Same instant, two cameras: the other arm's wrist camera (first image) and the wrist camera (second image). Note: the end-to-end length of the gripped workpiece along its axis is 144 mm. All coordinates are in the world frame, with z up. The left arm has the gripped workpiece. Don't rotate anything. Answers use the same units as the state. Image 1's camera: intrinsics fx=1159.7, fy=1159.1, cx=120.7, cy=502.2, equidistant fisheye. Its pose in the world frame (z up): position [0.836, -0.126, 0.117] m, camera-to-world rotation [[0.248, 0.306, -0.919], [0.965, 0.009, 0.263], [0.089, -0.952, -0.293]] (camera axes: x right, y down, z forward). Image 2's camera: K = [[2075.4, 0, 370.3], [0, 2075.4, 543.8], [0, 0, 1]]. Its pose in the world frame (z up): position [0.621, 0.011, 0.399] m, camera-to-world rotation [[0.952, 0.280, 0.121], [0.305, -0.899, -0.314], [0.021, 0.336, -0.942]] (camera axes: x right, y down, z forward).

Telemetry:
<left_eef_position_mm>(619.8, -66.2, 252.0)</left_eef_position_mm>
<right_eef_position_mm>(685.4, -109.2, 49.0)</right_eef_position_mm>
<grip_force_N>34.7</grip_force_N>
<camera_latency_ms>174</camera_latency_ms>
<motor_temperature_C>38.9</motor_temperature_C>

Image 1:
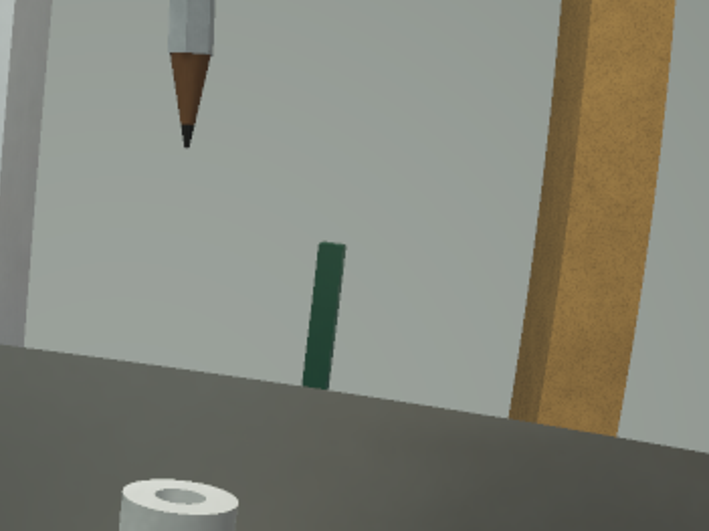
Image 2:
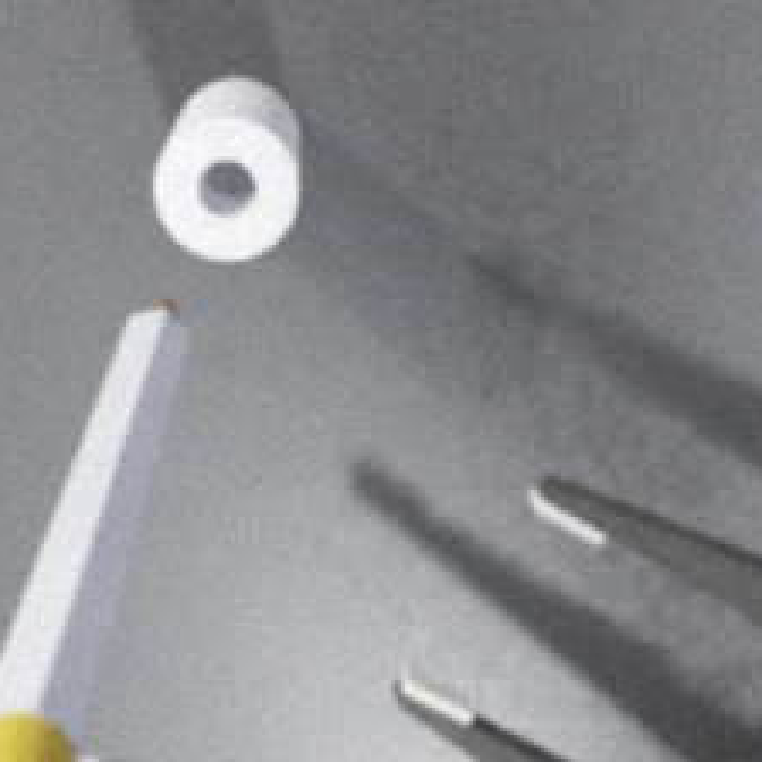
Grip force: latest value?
34.7 N
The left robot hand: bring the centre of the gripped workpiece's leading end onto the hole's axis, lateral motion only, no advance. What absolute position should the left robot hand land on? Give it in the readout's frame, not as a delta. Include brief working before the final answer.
Now at (619.8, -66.2, 252.0)
Move by (3.7, 4.7, 0.0)
x: 619.8 + 3.7 = 623.5
y: -66.2 + 4.7 = -61.5
z: 252.0 + 0.0 = 252.0
So: (623.5, -61.5, 252.0)
